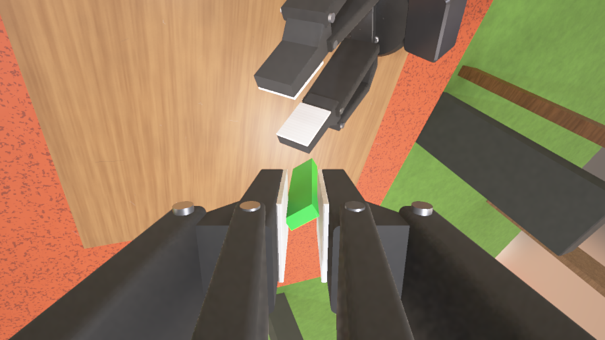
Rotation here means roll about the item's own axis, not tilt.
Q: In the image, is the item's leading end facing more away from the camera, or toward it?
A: away
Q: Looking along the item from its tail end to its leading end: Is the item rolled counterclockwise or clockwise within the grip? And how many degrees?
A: counterclockwise, 32°
